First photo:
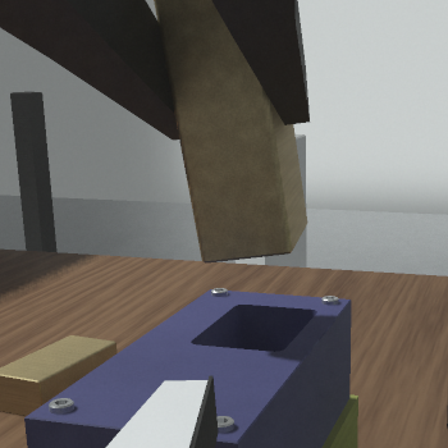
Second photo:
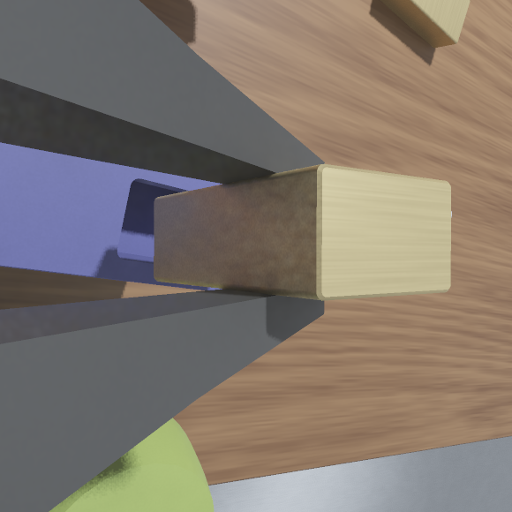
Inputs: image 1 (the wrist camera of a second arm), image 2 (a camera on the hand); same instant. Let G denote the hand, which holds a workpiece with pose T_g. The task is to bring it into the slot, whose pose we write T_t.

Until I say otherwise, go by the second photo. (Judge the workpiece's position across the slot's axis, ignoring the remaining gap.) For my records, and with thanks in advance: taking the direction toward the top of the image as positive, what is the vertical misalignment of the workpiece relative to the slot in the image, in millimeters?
-1.1 mm

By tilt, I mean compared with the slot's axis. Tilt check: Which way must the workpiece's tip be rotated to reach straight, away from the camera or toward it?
The tip must be rotated 3° toward the camera.

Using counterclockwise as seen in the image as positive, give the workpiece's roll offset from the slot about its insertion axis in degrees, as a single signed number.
9

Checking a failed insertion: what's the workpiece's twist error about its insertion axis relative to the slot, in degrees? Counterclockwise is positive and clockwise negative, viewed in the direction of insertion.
9°

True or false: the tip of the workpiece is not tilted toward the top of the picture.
True

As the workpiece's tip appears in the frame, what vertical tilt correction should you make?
Tip tilted up

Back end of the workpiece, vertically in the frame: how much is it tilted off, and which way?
8°, up

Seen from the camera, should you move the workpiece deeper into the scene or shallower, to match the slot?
Deeper

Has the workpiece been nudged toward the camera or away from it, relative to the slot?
Toward it
